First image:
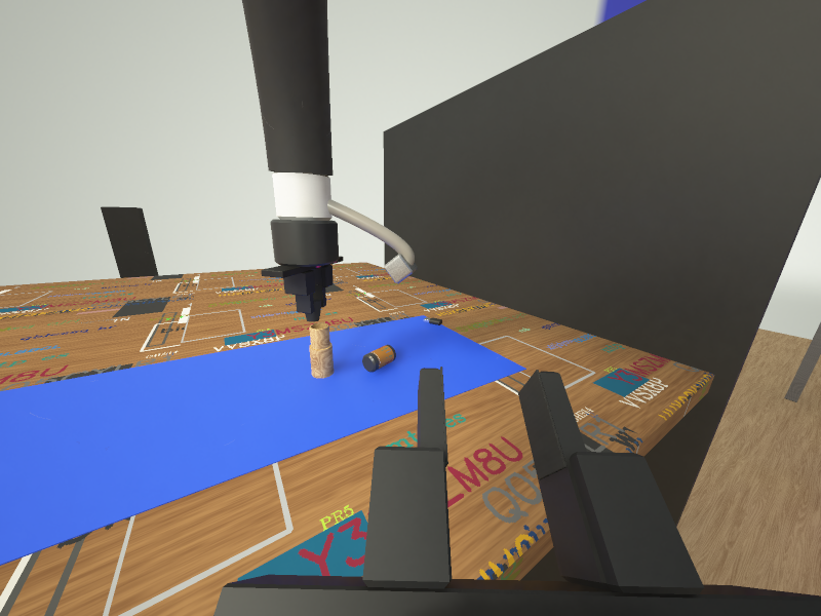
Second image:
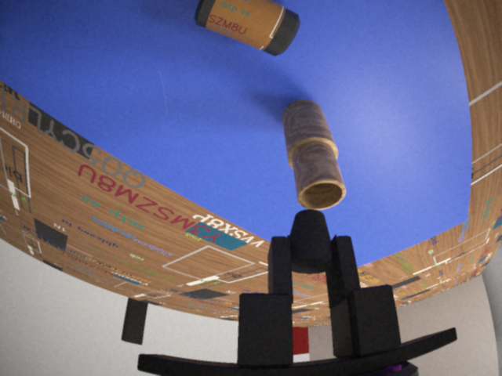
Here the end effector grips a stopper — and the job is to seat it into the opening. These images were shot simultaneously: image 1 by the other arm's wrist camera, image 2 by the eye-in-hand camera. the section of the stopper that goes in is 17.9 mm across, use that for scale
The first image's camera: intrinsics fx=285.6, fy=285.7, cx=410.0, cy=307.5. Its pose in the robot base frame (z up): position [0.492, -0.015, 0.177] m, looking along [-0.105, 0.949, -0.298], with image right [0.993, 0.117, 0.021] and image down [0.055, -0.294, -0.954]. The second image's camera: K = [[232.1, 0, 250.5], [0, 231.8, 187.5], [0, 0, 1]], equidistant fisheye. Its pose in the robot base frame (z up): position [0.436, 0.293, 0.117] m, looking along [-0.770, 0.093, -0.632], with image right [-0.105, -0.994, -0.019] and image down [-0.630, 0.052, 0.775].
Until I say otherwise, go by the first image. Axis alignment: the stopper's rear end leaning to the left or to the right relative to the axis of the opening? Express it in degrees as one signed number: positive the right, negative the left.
2

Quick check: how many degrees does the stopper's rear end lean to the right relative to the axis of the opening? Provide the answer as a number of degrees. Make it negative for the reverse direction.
2

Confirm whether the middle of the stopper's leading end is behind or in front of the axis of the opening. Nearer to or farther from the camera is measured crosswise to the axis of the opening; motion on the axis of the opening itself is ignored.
Behind

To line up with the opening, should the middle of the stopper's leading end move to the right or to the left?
Right

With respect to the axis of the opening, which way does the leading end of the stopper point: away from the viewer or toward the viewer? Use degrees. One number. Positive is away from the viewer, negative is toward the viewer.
-7

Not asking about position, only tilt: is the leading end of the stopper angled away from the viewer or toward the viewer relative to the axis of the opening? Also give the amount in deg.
7° toward
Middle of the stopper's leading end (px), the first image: x=313, y=320
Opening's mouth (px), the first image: x=319, y=326
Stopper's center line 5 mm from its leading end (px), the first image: x=312, y=316
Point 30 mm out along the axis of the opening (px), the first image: x=317, y=300
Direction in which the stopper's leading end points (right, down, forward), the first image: [-0.02, 0.98, 0.18]
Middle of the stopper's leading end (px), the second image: x=309, y=217
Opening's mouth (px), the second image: x=321, y=196
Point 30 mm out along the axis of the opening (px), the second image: x=333, y=263
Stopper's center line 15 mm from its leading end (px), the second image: x=309, y=248
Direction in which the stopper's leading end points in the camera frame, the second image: [0.14, -0.78, 0.61]
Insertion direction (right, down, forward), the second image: [0.02, -0.77, 0.63]
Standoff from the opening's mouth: 4.3 mm
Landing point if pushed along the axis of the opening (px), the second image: x=308, y=209
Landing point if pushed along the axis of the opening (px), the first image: x=313, y=324
